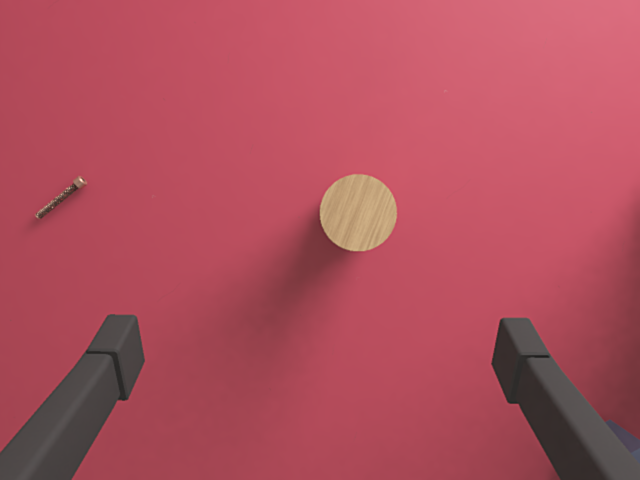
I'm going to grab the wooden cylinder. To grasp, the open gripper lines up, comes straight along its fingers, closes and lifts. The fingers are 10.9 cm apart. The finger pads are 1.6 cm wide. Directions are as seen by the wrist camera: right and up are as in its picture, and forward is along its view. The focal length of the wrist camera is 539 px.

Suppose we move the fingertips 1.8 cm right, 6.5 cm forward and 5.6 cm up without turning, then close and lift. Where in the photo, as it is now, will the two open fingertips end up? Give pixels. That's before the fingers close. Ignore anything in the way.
(233, 180) and (486, 183)

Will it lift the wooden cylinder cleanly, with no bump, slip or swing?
Yes

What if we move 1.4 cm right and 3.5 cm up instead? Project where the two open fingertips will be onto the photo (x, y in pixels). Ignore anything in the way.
(187, 225) and (540, 228)

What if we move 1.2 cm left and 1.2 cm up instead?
(102, 298) and (455, 301)
